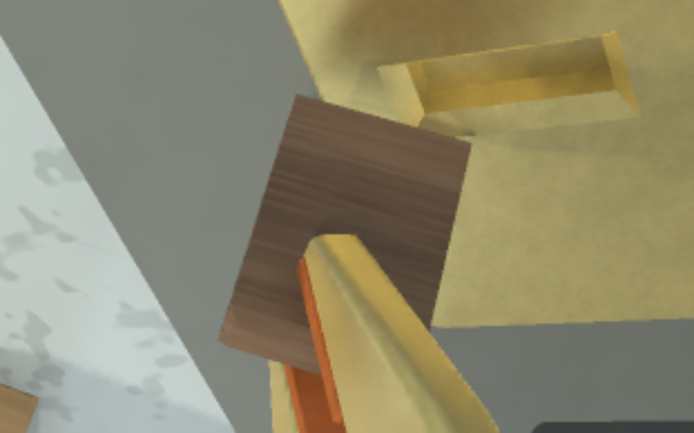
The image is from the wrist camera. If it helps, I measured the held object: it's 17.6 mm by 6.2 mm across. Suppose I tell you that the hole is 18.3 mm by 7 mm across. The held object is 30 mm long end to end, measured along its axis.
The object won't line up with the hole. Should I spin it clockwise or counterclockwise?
Spin it 32° counterclockwise.

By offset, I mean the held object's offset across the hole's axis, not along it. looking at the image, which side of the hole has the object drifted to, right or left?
left

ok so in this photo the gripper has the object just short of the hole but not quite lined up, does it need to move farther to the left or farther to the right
farther to the right

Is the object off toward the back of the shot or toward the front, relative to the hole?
Toward the back

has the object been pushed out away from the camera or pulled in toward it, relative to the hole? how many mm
pushed out away from the camera, 4.4 mm
